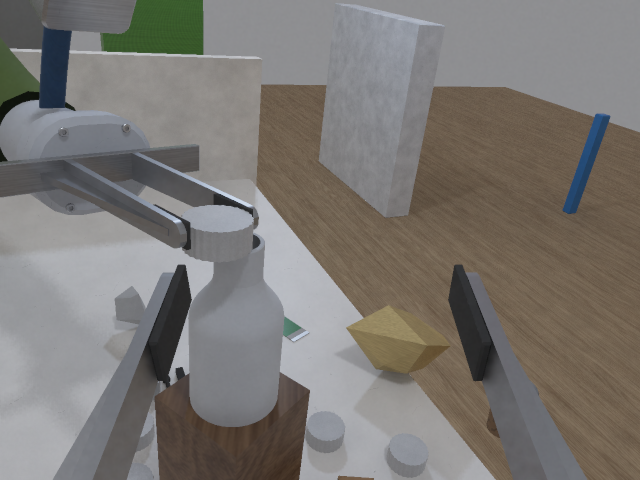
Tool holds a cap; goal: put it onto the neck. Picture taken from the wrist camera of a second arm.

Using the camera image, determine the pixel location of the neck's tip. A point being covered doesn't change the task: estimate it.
(239, 241)
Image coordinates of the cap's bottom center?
(217, 246)
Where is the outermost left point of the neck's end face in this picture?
(214, 240)
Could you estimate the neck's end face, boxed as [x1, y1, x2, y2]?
[214, 230, 264, 253]
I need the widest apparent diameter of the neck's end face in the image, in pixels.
49 px
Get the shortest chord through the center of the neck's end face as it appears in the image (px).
23 px
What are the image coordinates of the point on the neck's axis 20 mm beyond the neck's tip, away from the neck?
(240, 199)
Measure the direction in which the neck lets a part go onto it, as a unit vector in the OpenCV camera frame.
[-0.10, 0.88, 0.46]
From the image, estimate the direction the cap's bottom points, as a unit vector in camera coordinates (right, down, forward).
[-0.10, 0.91, 0.41]
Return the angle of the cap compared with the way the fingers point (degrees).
93°
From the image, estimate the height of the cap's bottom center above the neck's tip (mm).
1.1 mm
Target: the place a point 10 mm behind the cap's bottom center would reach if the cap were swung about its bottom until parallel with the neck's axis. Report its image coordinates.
(217, 225)
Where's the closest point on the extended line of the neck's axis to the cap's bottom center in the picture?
(239, 238)
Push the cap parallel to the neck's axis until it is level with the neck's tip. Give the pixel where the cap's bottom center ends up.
(217, 248)
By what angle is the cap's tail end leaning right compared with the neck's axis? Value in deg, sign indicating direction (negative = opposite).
+1
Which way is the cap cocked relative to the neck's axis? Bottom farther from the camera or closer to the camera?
Closer
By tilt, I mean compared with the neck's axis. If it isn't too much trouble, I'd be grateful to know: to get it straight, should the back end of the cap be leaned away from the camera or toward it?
Toward
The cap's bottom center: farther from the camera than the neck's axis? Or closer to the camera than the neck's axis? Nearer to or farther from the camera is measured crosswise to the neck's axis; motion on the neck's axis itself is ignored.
Closer
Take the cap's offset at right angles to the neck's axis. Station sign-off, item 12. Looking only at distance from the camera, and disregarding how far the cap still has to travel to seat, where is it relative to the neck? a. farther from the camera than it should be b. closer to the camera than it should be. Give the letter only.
b
